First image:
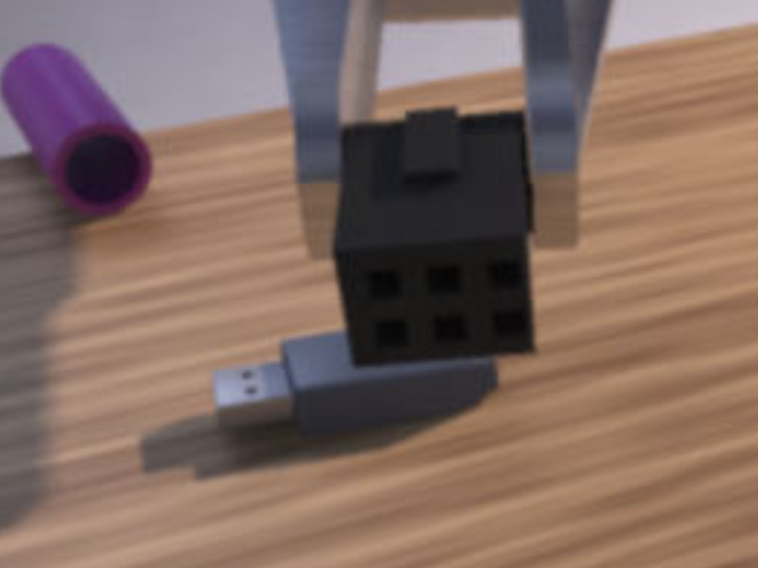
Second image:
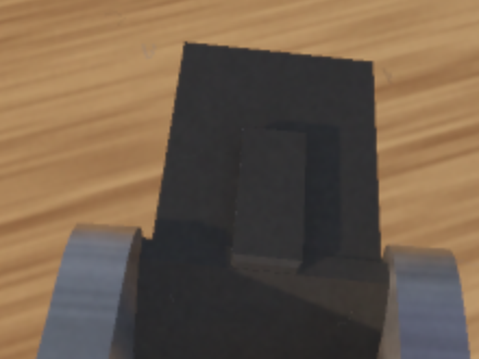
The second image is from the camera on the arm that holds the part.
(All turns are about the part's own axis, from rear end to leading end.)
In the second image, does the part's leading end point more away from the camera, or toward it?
Away
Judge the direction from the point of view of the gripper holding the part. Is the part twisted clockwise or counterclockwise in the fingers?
Clockwise
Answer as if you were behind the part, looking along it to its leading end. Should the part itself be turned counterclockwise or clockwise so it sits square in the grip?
Counterclockwise
